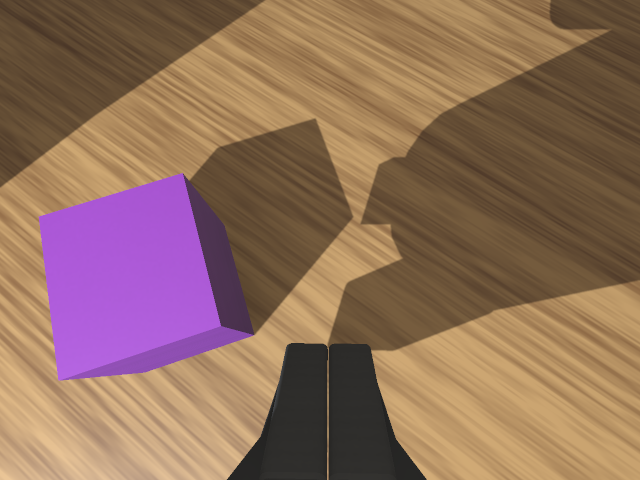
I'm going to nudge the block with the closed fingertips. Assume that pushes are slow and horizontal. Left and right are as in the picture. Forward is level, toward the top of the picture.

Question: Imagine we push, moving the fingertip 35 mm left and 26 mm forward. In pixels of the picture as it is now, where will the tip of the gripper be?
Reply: (176, 253)

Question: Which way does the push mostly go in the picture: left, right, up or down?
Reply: left

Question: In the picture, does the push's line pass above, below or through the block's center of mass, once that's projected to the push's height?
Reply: Above it

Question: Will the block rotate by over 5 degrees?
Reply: Yes.
